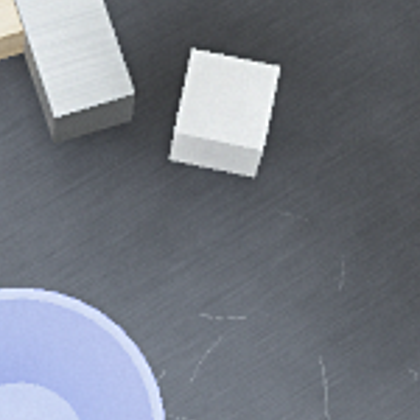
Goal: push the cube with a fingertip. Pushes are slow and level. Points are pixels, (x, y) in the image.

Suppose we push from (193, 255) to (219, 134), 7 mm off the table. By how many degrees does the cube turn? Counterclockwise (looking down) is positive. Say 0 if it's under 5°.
0
